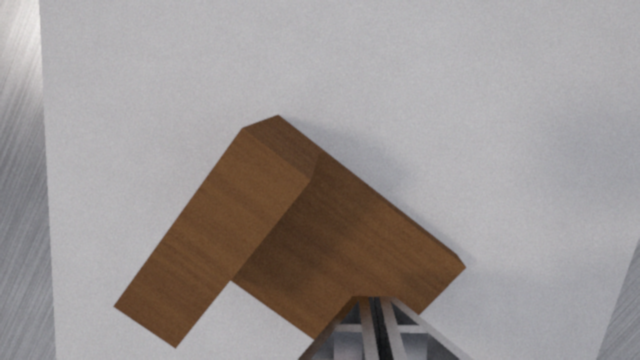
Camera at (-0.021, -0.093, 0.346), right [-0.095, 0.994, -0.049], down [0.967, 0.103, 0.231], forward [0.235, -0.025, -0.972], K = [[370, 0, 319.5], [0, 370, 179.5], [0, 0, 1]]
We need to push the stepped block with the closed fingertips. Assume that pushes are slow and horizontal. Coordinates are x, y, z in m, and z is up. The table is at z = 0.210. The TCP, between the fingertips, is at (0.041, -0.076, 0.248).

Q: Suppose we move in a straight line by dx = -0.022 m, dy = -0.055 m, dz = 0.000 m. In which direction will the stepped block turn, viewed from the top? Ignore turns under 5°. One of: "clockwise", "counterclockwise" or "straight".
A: straight

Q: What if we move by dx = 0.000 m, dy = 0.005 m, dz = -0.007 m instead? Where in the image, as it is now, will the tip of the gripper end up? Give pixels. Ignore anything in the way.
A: (386, 302)
